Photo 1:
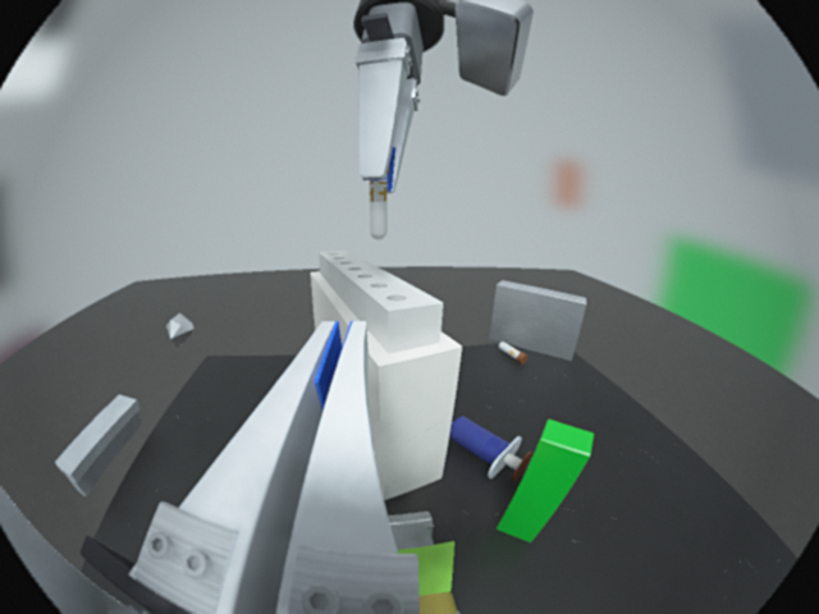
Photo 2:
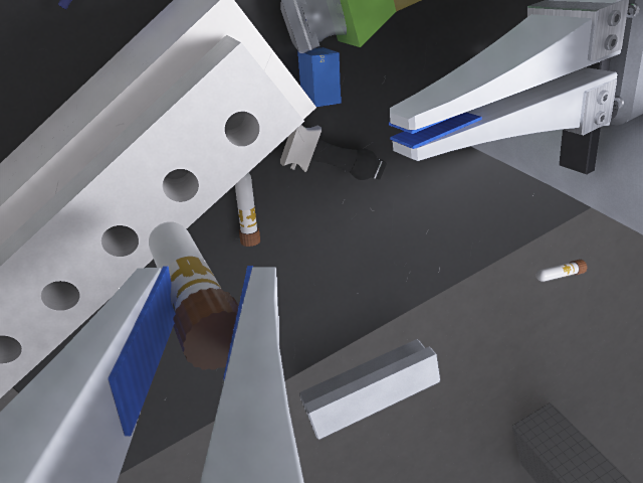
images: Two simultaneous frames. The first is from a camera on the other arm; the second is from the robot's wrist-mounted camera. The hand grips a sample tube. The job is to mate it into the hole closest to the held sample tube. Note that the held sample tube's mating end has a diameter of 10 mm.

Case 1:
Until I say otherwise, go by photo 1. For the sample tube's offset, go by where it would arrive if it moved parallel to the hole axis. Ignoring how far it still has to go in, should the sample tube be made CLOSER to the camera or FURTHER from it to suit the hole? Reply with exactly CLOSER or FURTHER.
CLOSER

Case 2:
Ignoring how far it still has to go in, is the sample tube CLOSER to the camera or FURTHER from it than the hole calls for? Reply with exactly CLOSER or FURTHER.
FURTHER

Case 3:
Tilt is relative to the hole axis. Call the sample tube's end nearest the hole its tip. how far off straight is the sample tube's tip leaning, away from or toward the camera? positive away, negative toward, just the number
+7°

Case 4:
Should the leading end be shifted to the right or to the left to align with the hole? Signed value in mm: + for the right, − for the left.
0.3

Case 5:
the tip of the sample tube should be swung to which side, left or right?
left

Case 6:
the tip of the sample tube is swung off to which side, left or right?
right

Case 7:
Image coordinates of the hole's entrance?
(378, 285)

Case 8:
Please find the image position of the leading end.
(378, 239)

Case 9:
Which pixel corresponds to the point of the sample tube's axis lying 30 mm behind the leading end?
(378, 189)

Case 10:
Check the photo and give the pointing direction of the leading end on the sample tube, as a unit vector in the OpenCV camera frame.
[-0.01, 0.89, 0.45]

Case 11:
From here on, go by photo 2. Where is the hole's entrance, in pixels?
(180, 185)

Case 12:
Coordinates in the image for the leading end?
(166, 234)

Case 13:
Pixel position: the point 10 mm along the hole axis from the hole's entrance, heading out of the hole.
(184, 198)

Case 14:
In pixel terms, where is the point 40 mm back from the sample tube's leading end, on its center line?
(208, 319)

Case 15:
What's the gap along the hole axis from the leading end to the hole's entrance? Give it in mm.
26.6 mm

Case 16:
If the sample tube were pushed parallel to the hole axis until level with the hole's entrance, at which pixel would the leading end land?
(159, 195)

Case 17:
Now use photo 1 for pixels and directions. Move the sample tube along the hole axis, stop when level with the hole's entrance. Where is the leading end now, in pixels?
(378, 282)

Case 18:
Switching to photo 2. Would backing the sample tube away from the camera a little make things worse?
Yes
